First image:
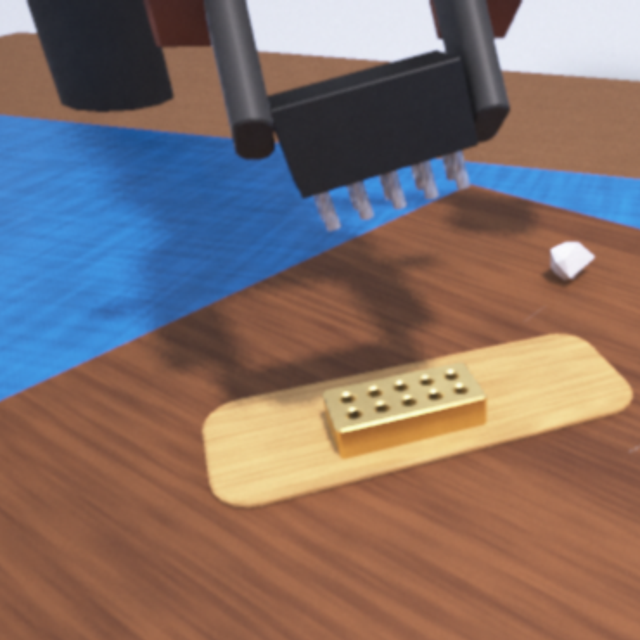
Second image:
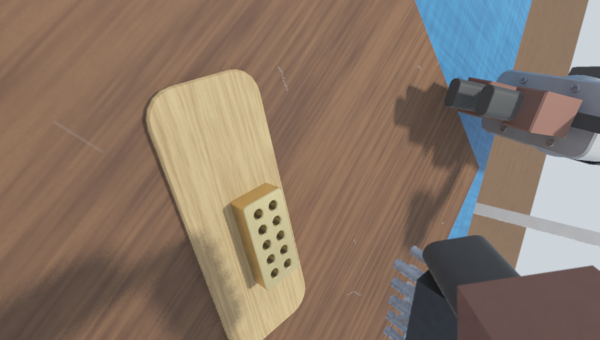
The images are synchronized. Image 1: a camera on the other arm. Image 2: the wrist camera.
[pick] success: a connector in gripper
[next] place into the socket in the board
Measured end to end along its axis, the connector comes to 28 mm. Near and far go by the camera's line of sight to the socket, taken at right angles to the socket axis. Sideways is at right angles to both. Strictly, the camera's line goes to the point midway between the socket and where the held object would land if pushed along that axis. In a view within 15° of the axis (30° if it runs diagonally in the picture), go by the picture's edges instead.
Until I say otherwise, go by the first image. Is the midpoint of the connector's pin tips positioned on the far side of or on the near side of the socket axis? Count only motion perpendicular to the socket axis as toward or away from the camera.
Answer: Near side
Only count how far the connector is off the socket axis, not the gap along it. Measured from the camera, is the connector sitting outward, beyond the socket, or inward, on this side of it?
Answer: Inward
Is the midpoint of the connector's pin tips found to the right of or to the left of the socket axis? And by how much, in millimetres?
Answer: 1.7 mm right
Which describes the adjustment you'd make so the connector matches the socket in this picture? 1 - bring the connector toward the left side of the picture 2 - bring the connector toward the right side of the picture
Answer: 1
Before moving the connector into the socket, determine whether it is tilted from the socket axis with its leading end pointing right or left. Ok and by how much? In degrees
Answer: 11.6 degrees right
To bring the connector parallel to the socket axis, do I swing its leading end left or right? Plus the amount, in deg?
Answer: 11.6 degrees left
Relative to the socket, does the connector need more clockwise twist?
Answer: No.
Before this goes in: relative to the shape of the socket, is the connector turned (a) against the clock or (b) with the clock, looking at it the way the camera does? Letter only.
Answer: b
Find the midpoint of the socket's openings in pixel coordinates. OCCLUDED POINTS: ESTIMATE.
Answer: (404, 393)
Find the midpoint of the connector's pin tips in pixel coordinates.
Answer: (395, 202)
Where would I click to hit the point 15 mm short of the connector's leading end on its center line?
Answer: (377, 137)
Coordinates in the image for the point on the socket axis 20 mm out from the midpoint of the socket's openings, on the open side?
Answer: (399, 335)
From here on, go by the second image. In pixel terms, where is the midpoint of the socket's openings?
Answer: (274, 240)
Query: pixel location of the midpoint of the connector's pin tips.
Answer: (398, 291)
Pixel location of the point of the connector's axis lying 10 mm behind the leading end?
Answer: (425, 312)
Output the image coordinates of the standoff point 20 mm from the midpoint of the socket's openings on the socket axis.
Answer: (304, 257)
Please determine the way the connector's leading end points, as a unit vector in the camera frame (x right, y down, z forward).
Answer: [-0.63, -0.37, 0.68]
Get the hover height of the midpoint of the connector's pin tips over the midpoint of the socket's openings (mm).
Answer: 59.7
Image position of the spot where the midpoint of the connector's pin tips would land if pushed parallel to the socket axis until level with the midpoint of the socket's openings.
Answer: (283, 233)
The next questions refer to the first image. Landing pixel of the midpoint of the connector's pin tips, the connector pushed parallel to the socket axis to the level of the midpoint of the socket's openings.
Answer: (411, 403)
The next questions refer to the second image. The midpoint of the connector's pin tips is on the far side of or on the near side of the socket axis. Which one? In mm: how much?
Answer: 3.1 mm to the far side
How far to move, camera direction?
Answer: 3.1 mm toward the camera.
